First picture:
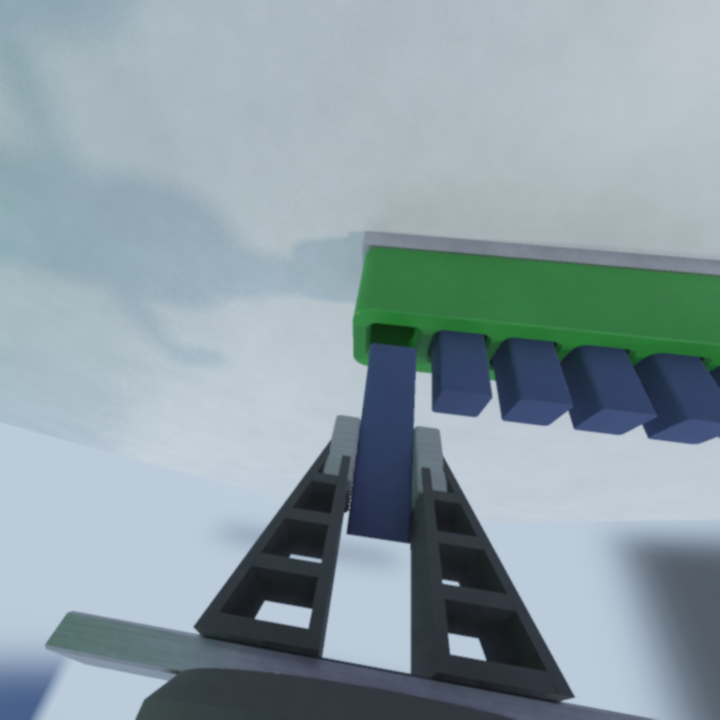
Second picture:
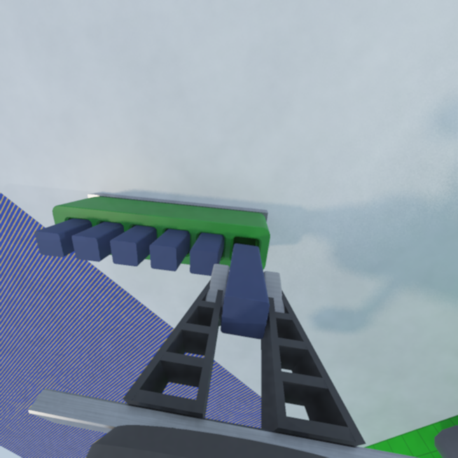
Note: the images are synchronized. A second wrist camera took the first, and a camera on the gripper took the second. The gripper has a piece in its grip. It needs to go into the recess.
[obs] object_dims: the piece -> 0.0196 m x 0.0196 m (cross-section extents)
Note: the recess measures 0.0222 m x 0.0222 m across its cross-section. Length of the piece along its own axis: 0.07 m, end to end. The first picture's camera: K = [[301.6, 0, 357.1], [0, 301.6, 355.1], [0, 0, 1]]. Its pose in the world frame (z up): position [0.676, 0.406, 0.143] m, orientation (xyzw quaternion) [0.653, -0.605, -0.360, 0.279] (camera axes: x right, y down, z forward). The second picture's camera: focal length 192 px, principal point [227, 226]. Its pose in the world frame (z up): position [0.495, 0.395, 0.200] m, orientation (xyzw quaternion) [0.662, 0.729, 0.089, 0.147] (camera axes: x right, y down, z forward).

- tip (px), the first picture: [391, 357]
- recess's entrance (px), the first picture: [392, 343]
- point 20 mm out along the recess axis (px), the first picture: [389, 379]
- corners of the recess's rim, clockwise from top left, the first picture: [369, 324], [420, 329], [412, 359], [368, 354]
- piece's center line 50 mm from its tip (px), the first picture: [381, 475]
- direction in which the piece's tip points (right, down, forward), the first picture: [0.13, -0.85, 0.51]
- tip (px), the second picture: [245, 256]
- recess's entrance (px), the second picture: [245, 250]
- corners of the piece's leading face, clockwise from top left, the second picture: [234, 243], [259, 246], [255, 269], [231, 266]
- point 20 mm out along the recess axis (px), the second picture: [244, 262]
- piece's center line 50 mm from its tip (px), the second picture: [244, 292]
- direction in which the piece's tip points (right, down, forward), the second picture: [0.09, -0.24, 0.97]
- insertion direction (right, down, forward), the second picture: [0.10, -0.32, 0.94]
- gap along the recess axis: 8.9 mm
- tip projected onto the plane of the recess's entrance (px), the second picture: [245, 251]
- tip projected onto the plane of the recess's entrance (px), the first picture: [392, 341]

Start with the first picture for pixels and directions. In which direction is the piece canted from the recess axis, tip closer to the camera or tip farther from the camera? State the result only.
closer

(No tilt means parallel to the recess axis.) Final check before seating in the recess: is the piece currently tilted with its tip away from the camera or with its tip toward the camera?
It is tilted with its tip 5° toward the camera.

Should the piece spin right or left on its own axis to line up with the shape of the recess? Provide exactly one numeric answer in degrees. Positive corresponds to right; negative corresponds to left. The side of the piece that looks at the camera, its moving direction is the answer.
-1

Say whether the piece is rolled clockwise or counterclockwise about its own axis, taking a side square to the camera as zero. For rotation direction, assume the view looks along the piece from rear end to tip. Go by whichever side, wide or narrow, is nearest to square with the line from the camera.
clockwise
